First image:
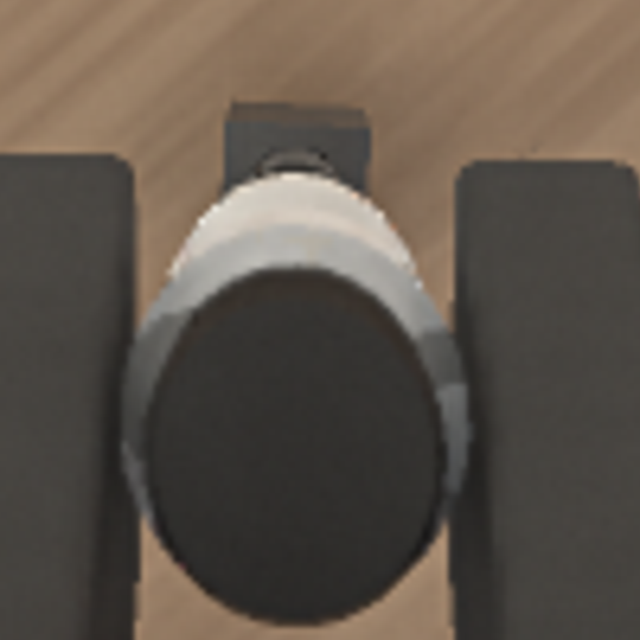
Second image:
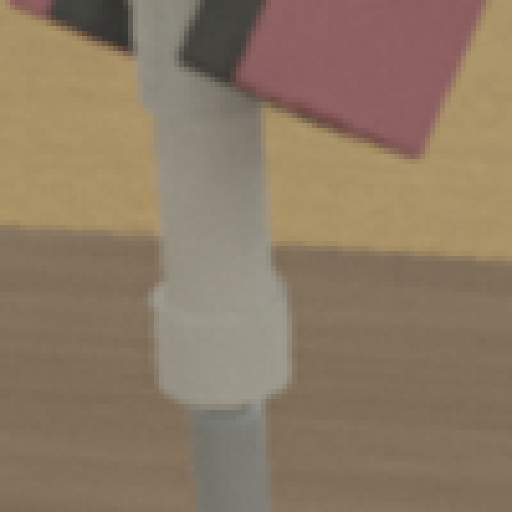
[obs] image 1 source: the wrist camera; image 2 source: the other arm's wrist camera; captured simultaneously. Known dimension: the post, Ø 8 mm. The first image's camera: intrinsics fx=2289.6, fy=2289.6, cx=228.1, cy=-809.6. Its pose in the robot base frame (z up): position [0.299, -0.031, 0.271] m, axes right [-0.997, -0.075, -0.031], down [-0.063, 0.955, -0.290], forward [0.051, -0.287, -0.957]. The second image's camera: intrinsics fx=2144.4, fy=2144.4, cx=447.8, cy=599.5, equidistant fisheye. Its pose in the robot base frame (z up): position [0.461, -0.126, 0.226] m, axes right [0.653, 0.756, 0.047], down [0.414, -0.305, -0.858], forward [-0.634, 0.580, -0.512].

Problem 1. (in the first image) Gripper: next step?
It's lined up and straight, so slide it straight on.
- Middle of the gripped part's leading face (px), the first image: [294, 307]
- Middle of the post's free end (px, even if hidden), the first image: [294, 300]
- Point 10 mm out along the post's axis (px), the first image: [294, 318]
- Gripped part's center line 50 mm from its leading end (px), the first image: [294, 441]
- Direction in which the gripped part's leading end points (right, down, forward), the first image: [0.03, 0.36, 0.93]
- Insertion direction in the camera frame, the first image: [0.03, 0.36, 0.93]
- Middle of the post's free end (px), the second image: [225, 400]
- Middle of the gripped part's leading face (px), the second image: [224, 378]
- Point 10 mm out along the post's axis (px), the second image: [219, 314]
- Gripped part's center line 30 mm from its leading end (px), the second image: [207, 105]
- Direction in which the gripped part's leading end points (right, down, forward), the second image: [0.01, 0.83, 0.55]
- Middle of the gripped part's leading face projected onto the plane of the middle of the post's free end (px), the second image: [226, 400]
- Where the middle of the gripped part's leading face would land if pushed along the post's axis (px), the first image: [294, 303]

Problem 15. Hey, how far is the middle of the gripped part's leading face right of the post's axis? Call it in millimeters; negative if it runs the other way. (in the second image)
0.1
